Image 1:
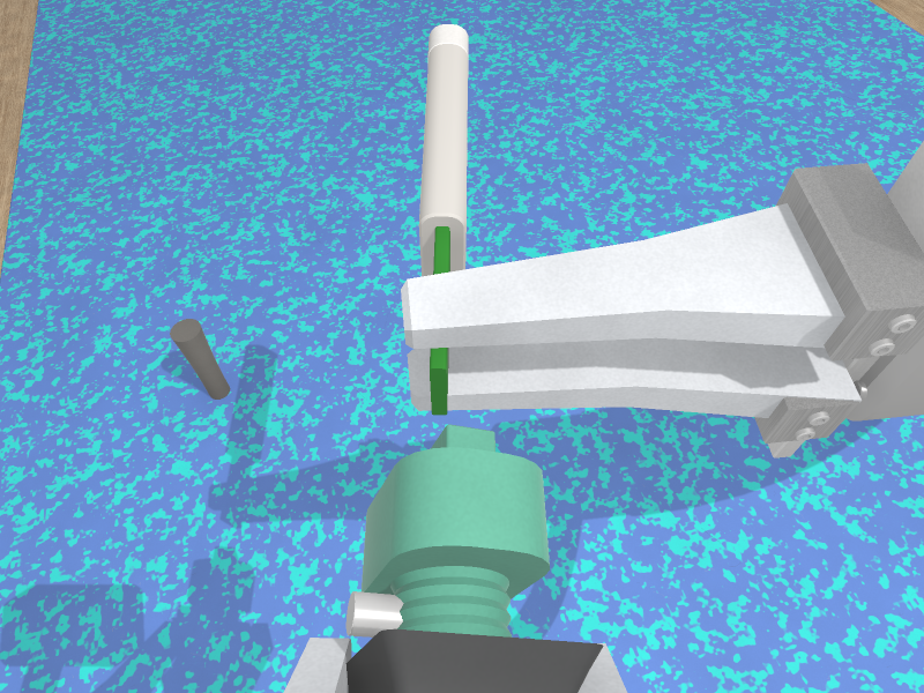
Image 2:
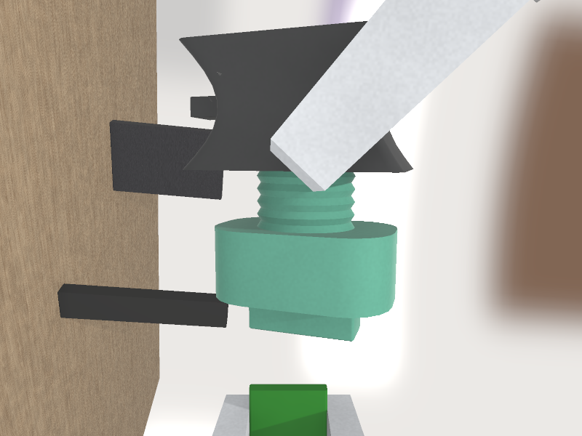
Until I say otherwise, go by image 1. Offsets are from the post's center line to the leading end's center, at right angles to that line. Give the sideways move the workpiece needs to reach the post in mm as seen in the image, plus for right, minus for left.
-2.6 mm
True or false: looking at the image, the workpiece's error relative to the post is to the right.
True
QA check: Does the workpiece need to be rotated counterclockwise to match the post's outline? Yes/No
Yes
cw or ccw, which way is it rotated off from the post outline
cw
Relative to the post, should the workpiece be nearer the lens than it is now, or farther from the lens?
Farther
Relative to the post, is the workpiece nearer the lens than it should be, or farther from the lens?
Nearer
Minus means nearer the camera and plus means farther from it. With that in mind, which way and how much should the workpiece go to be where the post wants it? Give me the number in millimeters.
+4.0 mm
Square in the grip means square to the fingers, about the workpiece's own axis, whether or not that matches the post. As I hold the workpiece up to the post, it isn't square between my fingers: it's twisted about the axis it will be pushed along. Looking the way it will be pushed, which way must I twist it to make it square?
Counterclockwise
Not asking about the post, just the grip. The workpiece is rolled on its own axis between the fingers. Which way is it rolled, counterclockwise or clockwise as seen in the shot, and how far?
Clockwise, 18°
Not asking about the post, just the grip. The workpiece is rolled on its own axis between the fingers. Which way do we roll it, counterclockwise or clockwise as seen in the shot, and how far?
Counterclockwise, 18°
